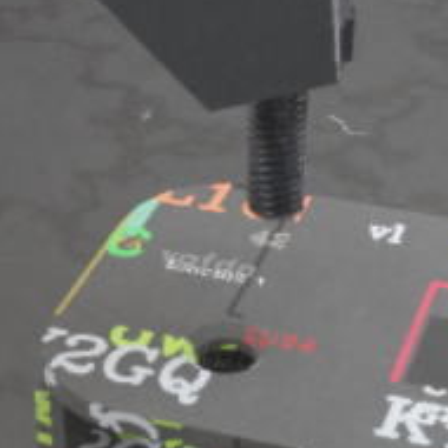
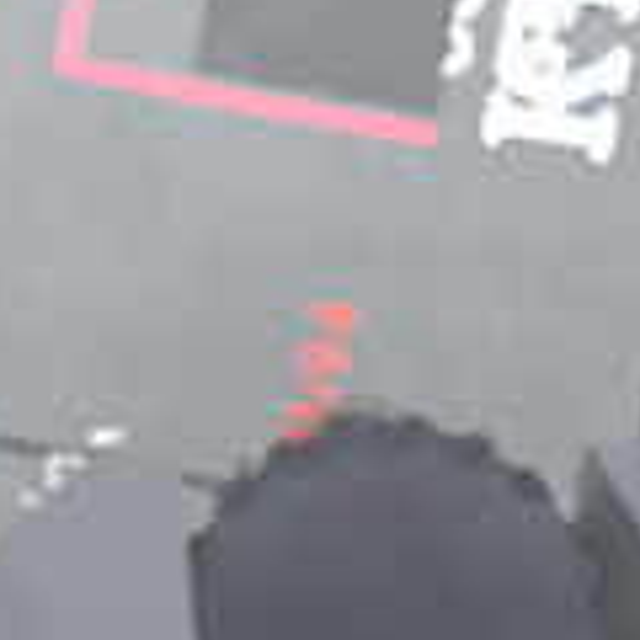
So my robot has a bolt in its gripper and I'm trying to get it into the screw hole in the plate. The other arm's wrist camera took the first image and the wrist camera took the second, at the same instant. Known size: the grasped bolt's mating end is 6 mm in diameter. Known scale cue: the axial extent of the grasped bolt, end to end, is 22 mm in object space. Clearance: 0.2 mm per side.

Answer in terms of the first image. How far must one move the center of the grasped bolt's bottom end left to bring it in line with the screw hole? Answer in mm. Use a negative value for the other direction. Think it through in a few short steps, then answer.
Leading end at (275, 206), screw hole at (225, 347)
Gap along the axis ≈ 16.6 mm
Pushed straight in, it lands at (273, 343)
Its miss has a component of 48.3 px right
Scale that way ≈ 9.68 px/mm
Offset = 48.3 / 9.68 = 5.0 mm
Answer: 5.0
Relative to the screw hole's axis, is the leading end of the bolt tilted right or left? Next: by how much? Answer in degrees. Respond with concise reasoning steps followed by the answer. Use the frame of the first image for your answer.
Leading end at (275, 206)
10 mm back along its center line: (277, 117)
If it were straight, that would be at (276, 119)
The difference has a component of 0.5 px right
At about 10.28 px/mm, that's 0.5 / 10.28 = 0.0 mm
Its rear end leans asin(0.0 / 10) = 0° that way
Answer: 0°
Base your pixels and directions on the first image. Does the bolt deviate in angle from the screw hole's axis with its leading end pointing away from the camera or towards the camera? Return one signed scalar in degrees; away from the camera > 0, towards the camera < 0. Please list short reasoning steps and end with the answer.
Leading end at (275, 206)
10 mm back along its center line: (277, 117)
If it were straight, that would be at (276, 119)
The difference has a component of 1.6 px away from the camera
At about 5.05 px/mm, that's 1.6 / 5.05 = 0.3 mm
Its rear end leans asin(0.3 / 10) = 2° that way, so its leading end points towards the camera
Answer: -2
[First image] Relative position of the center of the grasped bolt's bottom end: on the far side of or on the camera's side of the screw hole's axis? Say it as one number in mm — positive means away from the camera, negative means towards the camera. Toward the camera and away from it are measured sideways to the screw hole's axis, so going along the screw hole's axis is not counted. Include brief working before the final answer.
The first image: leading end at (275, 206), screw hole at (225, 347)
The second image: leading end at (361, 475), screw hole at (359, 478)
Let g be the gap along the axis, d the offset away from the first image's camera, and s the offset to the right in the first image
s ≈ 5.0 mm
In the first image it looks 13.7 mm out along the axis: 0.81 g + 0.59 d - 0.01 s = 13.7
In the second image it looks 0.1 mm across the axis (right is positive): -0.99 d + 0.15 s = 0.1
Solving: g = 16.5 mm, d = 0.7 mm
Answer: 0.7
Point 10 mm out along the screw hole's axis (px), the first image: (225, 266)
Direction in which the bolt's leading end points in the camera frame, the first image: [-0.03, 0.91, 0.42]
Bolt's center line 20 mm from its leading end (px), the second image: (387, 627)
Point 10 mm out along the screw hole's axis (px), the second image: (376, 536)
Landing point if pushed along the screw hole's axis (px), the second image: (334, 386)
